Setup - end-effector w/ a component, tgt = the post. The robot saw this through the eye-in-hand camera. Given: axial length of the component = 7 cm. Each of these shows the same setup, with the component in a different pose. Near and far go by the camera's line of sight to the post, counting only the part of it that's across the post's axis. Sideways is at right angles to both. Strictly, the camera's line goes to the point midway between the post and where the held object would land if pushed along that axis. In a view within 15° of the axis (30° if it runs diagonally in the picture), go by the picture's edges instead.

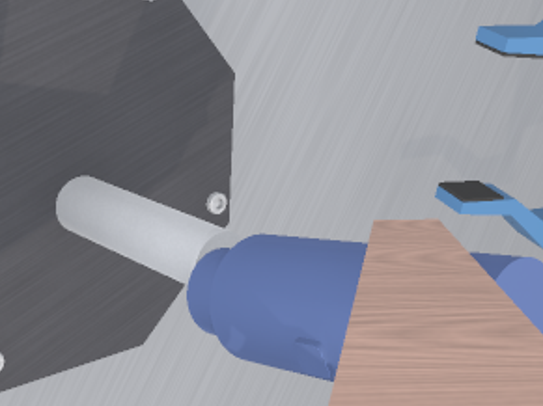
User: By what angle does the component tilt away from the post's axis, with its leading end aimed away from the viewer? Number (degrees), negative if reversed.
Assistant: 8
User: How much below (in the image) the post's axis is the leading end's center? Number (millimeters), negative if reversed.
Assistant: 5.2
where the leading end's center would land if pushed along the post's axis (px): (215, 288)
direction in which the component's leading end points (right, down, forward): [-0.74, -0.10, 0.66]
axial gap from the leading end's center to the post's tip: 2.0 mm

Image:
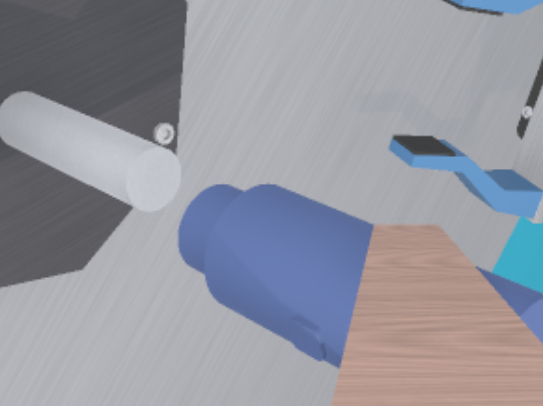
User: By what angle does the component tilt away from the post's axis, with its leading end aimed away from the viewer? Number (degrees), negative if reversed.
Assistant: 0
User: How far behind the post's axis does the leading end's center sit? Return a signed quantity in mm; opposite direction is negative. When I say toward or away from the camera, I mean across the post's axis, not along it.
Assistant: 2.2
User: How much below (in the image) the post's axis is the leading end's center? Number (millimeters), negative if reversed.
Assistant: 3.8
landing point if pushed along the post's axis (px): (154, 199)
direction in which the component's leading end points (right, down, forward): [-0.76, -0.35, 0.55]
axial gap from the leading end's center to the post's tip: 18.4 mm

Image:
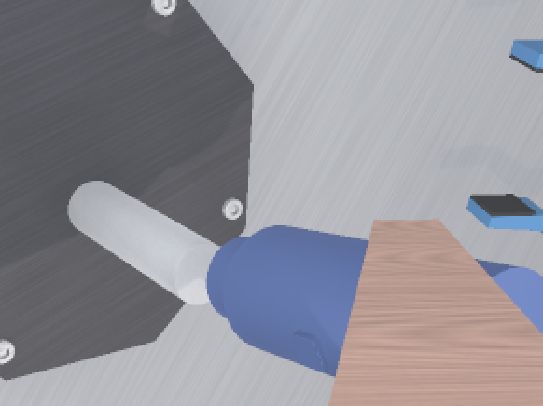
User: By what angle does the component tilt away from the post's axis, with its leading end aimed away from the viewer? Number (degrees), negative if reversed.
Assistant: 8
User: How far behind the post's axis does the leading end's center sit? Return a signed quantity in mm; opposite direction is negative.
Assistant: 2.3
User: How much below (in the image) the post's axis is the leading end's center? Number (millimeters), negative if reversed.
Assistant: -3.6
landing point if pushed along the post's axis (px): (219, 264)
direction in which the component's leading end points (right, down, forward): [-0.66, -0.15, 0.74]
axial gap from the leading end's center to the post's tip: 8.9 mm

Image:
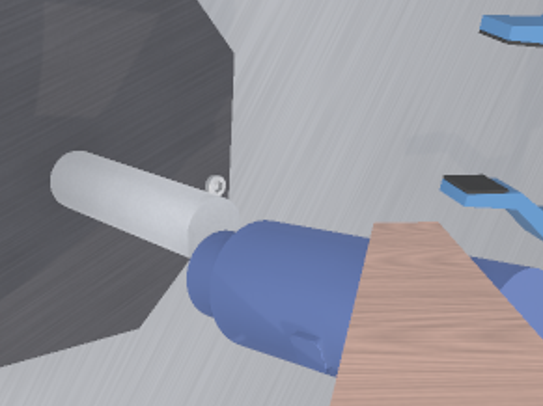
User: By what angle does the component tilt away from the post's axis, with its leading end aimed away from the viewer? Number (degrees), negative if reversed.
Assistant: 4
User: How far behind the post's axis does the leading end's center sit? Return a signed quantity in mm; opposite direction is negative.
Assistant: 4.5
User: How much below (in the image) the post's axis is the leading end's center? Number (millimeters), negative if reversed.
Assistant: 7.6
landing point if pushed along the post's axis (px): (216, 271)
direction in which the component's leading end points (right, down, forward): [-0.74, -0.17, 0.65]
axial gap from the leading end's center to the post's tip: 1.7 mm
